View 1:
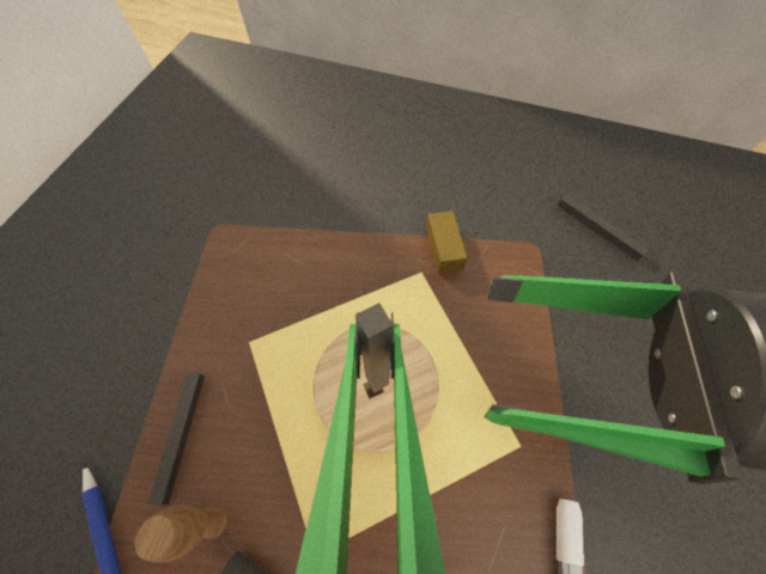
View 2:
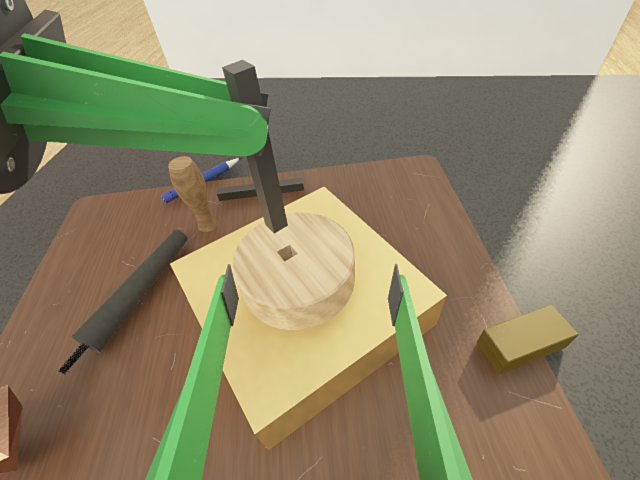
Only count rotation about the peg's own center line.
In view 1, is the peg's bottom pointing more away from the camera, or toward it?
away
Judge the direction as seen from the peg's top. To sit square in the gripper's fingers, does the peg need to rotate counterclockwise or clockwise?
clockwise
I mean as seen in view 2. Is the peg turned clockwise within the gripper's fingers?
no
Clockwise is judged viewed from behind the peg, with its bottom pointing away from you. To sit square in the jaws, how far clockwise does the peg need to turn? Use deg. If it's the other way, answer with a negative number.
+29
